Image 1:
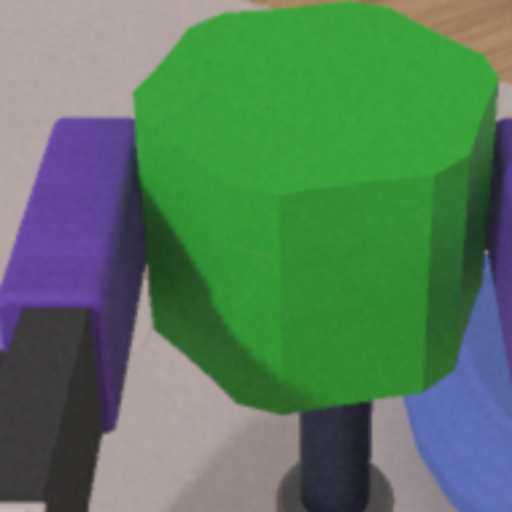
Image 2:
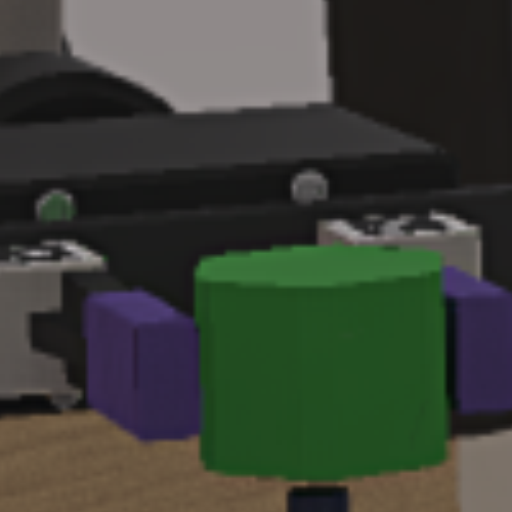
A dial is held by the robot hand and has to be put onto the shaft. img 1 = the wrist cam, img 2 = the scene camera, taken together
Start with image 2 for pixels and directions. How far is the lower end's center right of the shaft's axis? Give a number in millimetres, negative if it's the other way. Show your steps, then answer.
Lower end at (325, 456), shaft at (317, 490)
Gap along the axis ≈ 3.5 mm
Pushed straight on, it lands at (326, 485)
Its miss has a component of 9.1 px right
Scale that way ≈ 8.32 px/mm
Offset = 9.1 / 8.32 = 1.1 mm
=> +1.1
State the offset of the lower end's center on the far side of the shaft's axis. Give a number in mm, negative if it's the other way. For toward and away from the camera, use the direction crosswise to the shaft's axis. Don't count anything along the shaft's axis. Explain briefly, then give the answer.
Image 2: lower end at (325, 456), shaft at (317, 490)
Image 1: lower end at (317, 293), shaft at (336, 303)
Let g be the gap along the axis, d the offset away from image 2's camera, and s the offset to the right in image 2
s ≈ 1.1 mm
In image 2 it looks 4.0 mm out along the axis: 0.98 g + 0.19 d = 4.0
In image 1 it looks 0.9 mm out along the axis: 0.75 g - 0.64 d + 0.17 s = 0.9
Solving: g = 3.5 mm, d = 3.0 mm
=> +3.0
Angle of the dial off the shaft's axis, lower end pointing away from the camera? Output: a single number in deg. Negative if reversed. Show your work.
If it were straight, the dial would be seen about 79° from end-on
It's seen about 79° from end-on
Its rear end leans 79 - 79 = 0°
=> 0
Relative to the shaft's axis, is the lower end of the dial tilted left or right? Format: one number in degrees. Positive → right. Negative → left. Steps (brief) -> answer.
Lower end at (325, 456)
20 mm back along its center line: (320, 291)
If it were straight, that would be at (320, 291)
The difference has a component of 0.0 px right
At about 8.37 px/mm, that's 0.0 / 8.37 = 0.0 mm
Its rear end leans asin(0.0 / 20) = 0° that way
=> 0
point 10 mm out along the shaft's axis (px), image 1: (337, 221)
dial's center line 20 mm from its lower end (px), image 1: (317, 116)
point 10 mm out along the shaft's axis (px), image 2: (314, 408)
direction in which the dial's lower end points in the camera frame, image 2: [0.04, 0.97, 0.25]
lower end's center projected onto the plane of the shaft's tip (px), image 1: (317, 321)
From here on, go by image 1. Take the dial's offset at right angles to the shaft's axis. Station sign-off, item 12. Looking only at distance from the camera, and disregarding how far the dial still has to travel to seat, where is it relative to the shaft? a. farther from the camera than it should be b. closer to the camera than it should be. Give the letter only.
b
